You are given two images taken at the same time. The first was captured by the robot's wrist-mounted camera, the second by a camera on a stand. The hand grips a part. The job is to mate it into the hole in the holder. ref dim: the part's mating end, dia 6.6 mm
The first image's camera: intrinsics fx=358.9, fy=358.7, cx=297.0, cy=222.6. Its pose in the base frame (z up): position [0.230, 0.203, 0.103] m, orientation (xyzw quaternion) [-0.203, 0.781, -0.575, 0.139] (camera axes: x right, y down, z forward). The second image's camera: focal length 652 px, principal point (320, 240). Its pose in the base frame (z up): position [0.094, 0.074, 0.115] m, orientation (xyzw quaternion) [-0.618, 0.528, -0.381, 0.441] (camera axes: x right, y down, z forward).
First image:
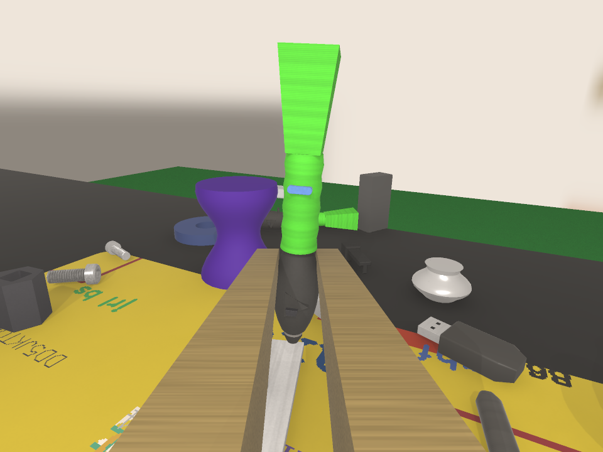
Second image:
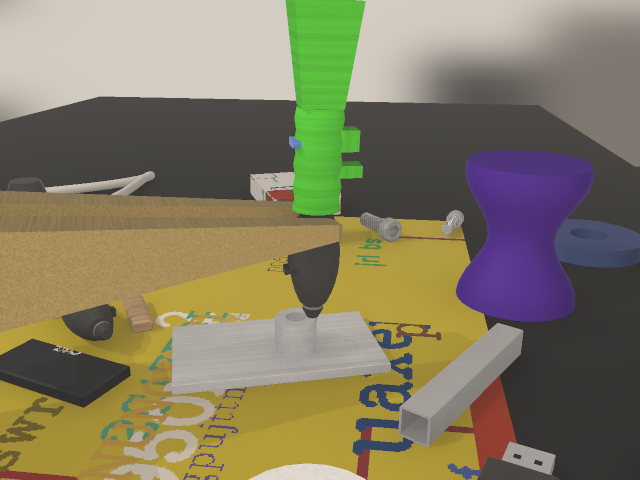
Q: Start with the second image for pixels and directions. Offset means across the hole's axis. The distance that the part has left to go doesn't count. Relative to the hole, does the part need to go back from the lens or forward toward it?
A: Back from the lens, 15.4 mm.
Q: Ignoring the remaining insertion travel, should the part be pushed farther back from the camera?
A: Yes.
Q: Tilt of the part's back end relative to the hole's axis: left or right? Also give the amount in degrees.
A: Right, 2°
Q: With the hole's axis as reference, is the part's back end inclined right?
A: Yes
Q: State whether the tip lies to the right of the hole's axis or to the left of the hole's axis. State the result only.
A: Right
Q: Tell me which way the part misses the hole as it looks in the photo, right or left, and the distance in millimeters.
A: Right, 5.6 millimeters
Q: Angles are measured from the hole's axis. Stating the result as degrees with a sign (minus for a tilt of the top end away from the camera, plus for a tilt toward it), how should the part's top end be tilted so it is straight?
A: -2°
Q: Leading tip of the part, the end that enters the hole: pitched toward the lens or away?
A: Away
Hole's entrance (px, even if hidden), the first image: (247, 358)
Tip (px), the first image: (292, 340)
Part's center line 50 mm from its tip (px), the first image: (301, 206)
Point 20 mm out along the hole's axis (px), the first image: (246, 311)
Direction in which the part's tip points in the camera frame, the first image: [-0.06, 0.96, 0.28]
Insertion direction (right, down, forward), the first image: [-0.02, 0.95, 0.30]
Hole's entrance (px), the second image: (295, 316)
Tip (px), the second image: (312, 315)
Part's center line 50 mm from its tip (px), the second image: (318, 165)
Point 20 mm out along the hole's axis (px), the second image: (295, 263)
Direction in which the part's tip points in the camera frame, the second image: [-0.04, 0.93, 0.36]
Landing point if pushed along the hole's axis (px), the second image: (312, 336)
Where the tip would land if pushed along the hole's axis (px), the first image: (292, 358)
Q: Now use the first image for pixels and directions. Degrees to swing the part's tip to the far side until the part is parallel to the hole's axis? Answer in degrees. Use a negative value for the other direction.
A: 1
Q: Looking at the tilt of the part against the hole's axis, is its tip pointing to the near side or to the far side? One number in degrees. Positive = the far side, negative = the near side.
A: -1
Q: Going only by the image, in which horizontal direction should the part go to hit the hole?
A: Leftward
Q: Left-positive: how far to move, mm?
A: 16.3 mm
